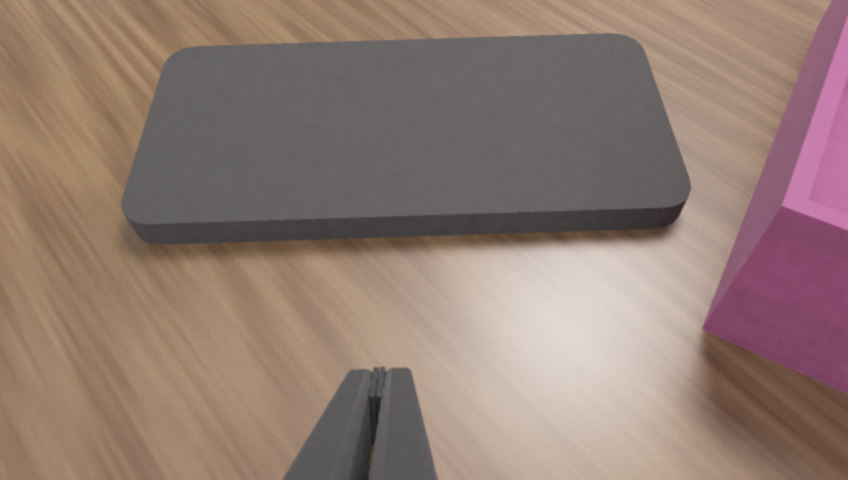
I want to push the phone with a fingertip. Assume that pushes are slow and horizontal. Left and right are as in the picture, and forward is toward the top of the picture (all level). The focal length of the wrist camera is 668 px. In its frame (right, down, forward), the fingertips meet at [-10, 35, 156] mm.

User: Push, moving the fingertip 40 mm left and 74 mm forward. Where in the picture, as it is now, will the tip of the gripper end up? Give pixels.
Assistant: [258, 158]

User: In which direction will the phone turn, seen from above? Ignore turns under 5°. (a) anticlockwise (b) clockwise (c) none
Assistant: b

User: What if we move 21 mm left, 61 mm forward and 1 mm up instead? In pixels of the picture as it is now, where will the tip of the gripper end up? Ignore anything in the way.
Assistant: [313, 188]

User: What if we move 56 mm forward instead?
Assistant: [388, 205]
